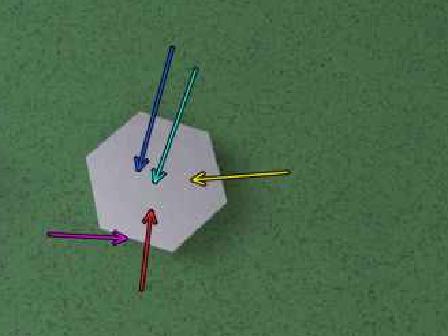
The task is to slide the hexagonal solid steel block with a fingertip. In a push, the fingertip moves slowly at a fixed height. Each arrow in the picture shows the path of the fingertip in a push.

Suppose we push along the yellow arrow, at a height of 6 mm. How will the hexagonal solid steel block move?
It slides along with almost no turn.
